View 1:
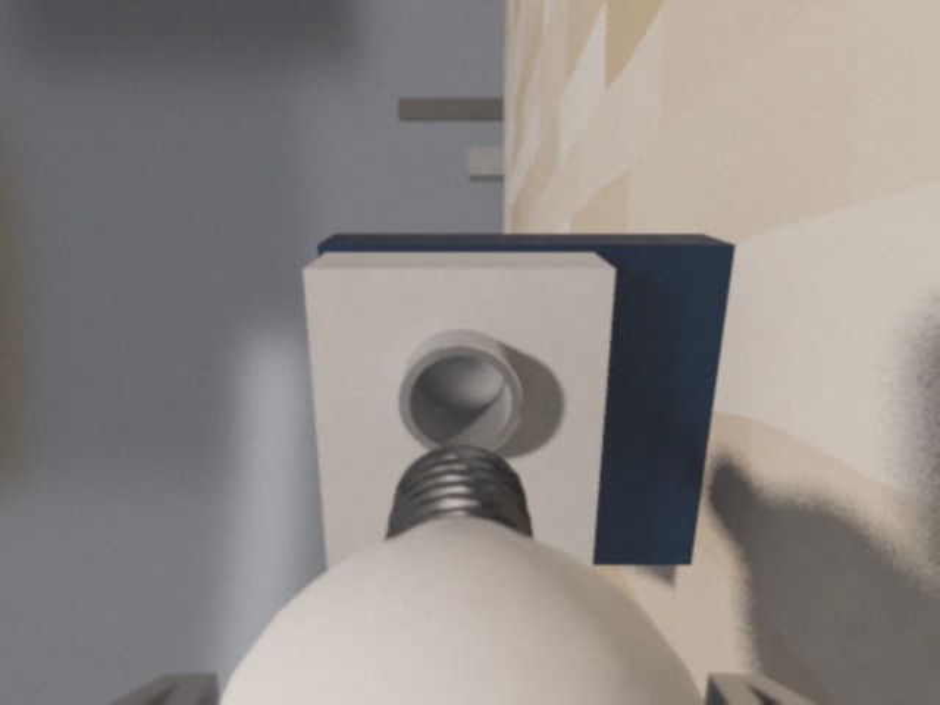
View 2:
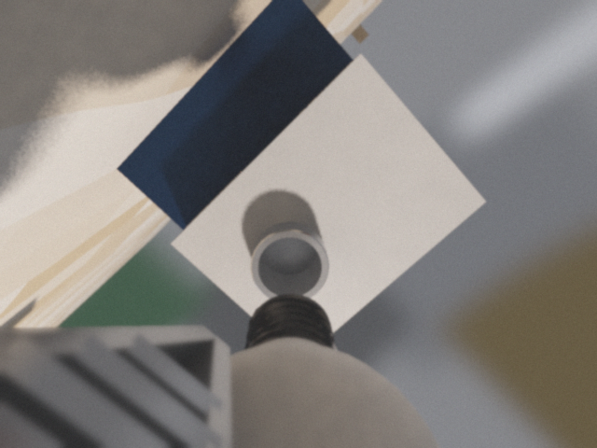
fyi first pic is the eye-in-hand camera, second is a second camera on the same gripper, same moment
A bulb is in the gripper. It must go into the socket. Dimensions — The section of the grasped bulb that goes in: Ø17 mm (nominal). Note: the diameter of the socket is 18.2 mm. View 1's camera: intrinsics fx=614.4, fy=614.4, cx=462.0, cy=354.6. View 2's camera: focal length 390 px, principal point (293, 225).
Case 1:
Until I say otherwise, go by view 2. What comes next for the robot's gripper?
It's lined up and straight, so push it straight in.
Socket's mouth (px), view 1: (460, 403)
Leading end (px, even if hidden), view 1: (459, 501)
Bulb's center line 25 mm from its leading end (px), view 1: (460, 652)
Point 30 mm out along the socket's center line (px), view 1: (459, 492)
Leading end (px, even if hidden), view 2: (290, 329)
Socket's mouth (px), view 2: (289, 268)
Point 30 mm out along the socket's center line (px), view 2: (291, 320)
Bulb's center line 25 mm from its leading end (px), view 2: (290, 423)
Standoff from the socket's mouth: 33 mm
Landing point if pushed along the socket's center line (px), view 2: (288, 269)
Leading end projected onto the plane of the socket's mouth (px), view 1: (460, 401)
